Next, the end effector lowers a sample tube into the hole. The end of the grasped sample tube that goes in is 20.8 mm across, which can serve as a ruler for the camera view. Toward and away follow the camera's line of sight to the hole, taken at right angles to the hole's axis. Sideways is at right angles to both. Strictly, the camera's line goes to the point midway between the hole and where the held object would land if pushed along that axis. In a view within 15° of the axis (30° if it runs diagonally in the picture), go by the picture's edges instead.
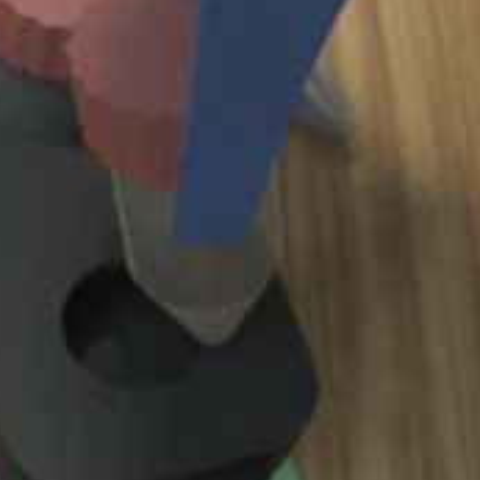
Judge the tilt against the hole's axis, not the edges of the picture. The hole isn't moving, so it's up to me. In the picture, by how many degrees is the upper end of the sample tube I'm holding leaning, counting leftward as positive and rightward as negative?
17°
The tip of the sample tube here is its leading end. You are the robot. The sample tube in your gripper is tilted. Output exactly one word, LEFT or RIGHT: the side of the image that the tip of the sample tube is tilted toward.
RIGHT
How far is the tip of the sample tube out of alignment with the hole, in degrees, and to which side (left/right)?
17 degrees, right
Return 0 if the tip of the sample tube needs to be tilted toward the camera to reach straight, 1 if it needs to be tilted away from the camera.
1
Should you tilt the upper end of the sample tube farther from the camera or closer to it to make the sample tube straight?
closer
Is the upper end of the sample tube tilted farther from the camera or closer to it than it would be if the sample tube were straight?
farther
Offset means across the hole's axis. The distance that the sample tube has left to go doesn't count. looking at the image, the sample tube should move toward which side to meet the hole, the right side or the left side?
the left side
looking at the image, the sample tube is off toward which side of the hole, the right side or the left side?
the right side
